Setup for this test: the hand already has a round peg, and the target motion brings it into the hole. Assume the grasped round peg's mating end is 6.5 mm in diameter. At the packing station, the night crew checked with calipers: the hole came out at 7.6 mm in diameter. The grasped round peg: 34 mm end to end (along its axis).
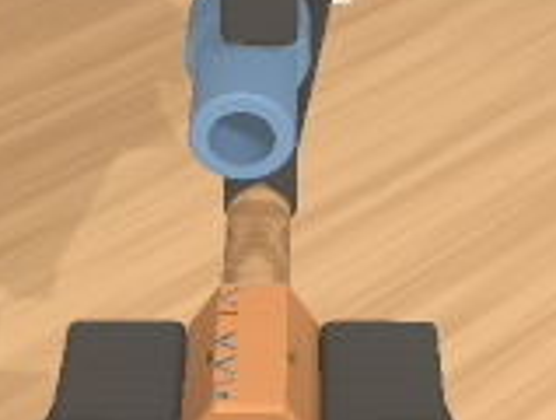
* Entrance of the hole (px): [241, 139]
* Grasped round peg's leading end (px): [260, 188]
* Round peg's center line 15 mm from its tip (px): [255, 291]
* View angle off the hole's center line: 38.0°
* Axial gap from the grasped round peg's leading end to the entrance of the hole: 0.011 m
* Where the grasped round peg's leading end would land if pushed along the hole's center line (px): [262, 125]
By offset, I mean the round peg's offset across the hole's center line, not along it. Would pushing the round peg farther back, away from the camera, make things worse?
No
